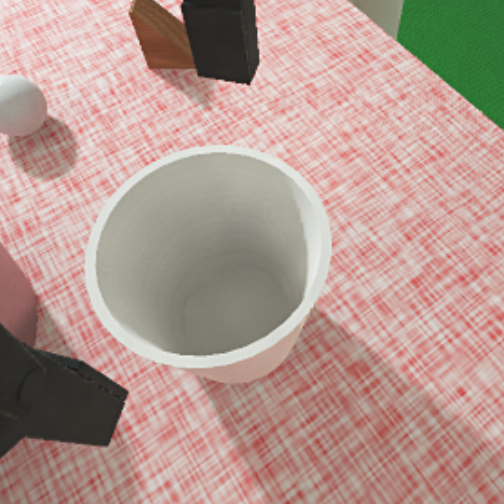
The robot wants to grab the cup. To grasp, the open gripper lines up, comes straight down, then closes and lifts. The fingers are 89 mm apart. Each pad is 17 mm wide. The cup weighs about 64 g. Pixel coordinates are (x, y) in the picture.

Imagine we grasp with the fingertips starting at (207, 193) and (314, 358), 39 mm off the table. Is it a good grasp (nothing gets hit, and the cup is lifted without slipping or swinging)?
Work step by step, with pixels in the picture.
Way in: clear.
The fingers overlap it by 44 mm from their tips.
Width at the pads: 77 mm
Once gripped, the pads press on it head-on.
Weight: about 64 g
Center of mass: (227, 290), 15 mm horizontally from the middle of where it's gripped
The pads can hold that.
Answer: Yes.
